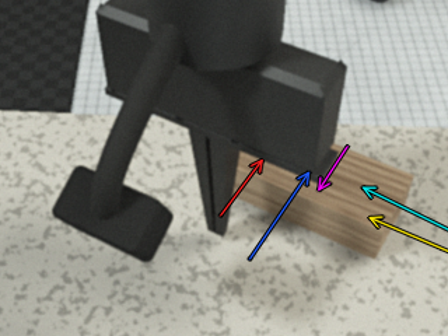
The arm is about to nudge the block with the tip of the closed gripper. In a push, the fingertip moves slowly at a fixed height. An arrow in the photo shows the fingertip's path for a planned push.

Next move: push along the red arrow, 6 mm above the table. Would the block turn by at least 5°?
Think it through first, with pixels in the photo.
The push goes from (220, 215) to (261, 160).
In the photo, it goes mostly up.
The center of mass is at (317, 184). Projected to the push's height, it's at (315, 193).
The push's line passes left of the center of mass.
Pushing up, left of the center of mass, turns it clockwise.
Answer: Yes.
